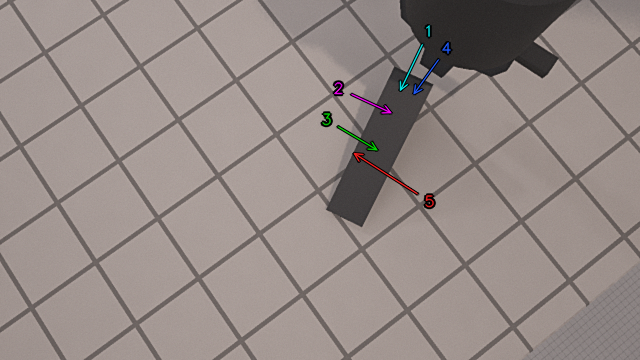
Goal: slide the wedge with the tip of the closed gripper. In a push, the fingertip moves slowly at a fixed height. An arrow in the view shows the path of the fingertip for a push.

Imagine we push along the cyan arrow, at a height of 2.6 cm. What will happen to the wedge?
It slides along with almost no turn.

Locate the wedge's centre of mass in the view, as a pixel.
[384, 134]
